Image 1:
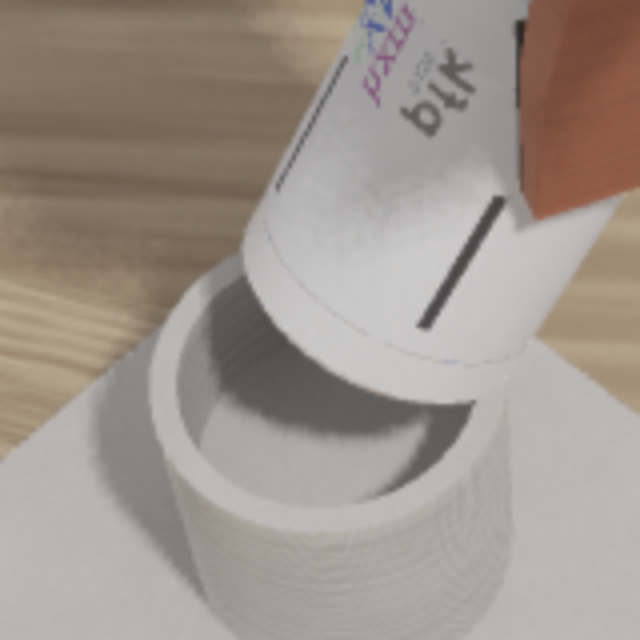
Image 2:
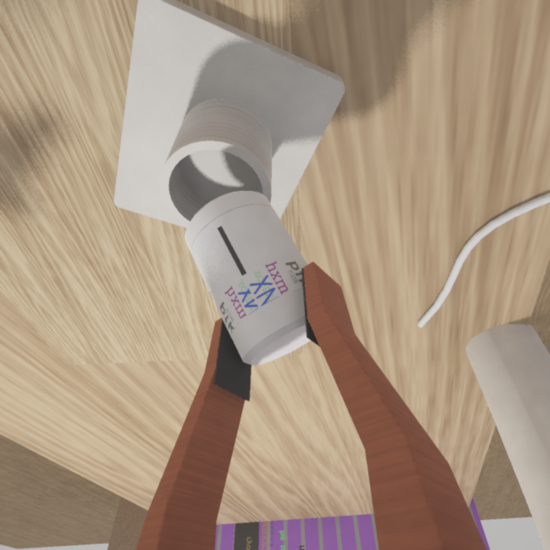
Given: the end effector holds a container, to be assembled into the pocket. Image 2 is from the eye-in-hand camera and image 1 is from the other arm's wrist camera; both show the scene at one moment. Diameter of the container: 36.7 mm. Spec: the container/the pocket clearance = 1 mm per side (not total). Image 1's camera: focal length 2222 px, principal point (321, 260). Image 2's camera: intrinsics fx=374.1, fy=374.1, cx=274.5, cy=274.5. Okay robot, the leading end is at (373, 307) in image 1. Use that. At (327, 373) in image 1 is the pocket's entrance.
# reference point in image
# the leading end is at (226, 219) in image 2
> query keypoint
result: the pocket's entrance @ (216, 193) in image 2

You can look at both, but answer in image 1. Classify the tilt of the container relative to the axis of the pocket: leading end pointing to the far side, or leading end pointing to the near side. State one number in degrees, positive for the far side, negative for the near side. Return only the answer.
-16
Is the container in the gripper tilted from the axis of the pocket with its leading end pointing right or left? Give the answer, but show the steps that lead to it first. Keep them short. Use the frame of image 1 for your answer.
Leading end at (373, 307)
30 mm back along its center line: (482, 120)
If it were straight, that would be at (354, 160)
The difference has a component of 135.2 px right
At about 8.79 px/mm, that's 135.2 / 8.79 = 15.4 mm
Its rear end leans asin(15.4 / 30) = 31° that way, so its leading end points left
Final answer: Left
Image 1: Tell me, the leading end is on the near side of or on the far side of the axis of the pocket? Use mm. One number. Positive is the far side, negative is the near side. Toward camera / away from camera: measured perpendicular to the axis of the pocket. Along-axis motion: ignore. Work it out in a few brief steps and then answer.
Image 1: leading end at (373, 307), pocket at (327, 373)
Image 2: leading end at (226, 219), pocket at (216, 193)
Let g be the gap along the axis, d the offset away from image 1's camera, and s the offset to the right in image 1
s ≈ 6.9 mm
In image 1 it looks 7.0 mm out along the axis: 0.53 g + 0.85 d - 0.02 s = 7.0
In image 2 it looks 9.1 mm out along the axis: 0.55 g - 0.6 d + 0.58 s = 9.1
Solving: g = 11.0 mm, d = 1.6 mm
Final answer: 1.6
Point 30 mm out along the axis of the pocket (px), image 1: (304, 236)
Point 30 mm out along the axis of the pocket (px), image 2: (206, 240)
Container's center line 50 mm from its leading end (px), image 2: (285, 327)
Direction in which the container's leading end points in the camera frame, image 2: [-0.46, -0.81, 0.36]
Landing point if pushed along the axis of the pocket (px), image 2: (229, 204)
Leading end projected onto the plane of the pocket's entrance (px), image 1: (379, 354)
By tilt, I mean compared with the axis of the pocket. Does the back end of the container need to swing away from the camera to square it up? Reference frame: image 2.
No
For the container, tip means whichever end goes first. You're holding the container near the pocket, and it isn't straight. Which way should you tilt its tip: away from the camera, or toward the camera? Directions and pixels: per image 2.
away
